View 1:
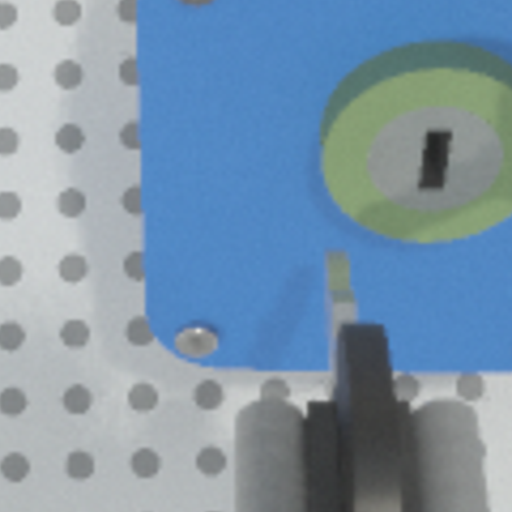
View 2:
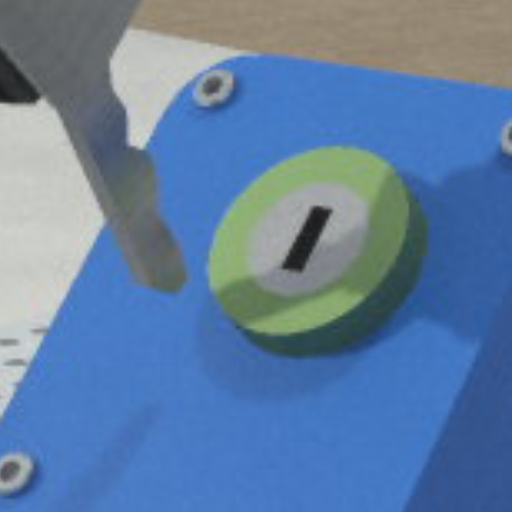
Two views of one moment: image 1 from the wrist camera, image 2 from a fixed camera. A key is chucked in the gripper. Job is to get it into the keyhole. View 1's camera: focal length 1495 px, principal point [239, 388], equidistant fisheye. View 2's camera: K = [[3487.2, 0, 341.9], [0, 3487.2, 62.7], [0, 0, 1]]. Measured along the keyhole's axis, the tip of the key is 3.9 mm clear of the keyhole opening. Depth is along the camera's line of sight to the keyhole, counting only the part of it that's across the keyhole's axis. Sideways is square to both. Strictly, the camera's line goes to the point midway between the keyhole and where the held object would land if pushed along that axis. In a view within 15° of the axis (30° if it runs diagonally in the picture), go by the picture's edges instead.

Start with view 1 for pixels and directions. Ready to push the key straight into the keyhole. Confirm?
Not yet. Swing the key's tail end 16° to the far side, pivoting on its leading end. Move the key 10 mm right and 8 mm to the near side. Then slide it straight in.
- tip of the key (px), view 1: [335, 259]
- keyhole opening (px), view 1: [435, 159]
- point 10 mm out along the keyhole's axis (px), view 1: [445, 231]
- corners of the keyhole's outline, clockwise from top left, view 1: [426, 129], [452, 130], [443, 189], [418, 188]
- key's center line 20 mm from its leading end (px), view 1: [346, 367]
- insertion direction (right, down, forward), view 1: [0.00, -0.75, 0.66]
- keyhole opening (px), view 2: [307, 238]
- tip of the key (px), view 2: [172, 286]
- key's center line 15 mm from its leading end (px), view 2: [120, 167]
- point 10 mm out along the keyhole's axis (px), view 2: [261, 181]
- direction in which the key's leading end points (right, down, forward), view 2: [0.30, 0.78, 0.55]
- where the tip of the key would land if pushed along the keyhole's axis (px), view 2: [191, 307]
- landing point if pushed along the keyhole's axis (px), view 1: [333, 232]

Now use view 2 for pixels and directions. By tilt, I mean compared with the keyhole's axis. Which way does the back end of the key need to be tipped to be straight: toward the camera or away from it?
The back end needs to be tipped toward the camera.

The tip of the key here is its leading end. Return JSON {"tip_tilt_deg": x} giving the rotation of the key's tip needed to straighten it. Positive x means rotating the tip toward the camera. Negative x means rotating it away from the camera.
{"tip_tilt_deg": -9}
